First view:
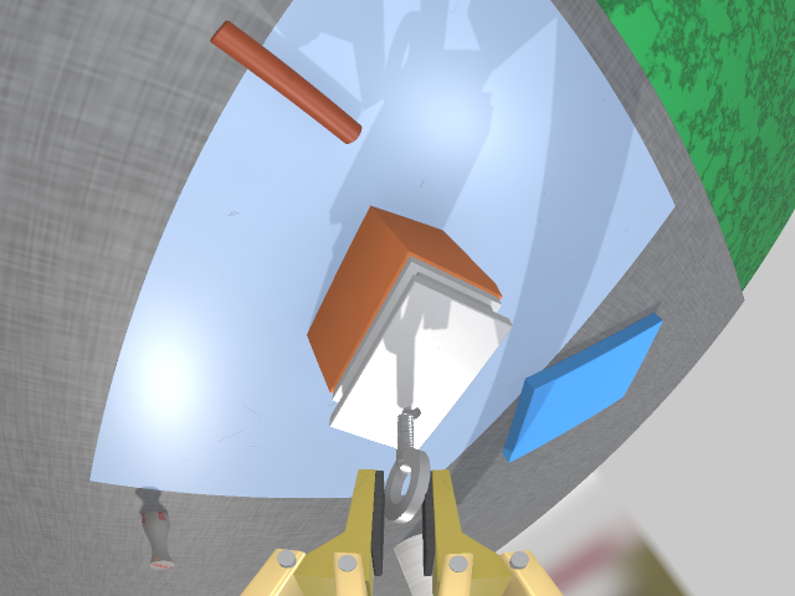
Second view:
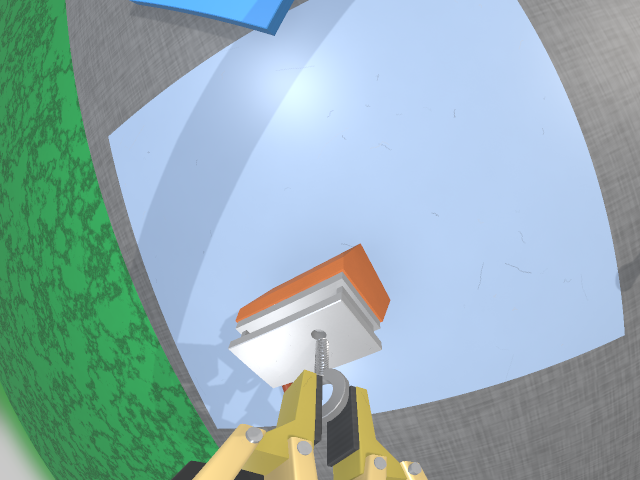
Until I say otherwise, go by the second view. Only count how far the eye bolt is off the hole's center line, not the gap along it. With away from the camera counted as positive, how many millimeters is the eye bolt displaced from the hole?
1.4 mm
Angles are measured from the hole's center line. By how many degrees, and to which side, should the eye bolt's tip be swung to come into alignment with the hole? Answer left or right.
3 degrees, right
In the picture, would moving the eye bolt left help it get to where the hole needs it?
Yes
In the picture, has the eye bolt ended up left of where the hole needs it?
No
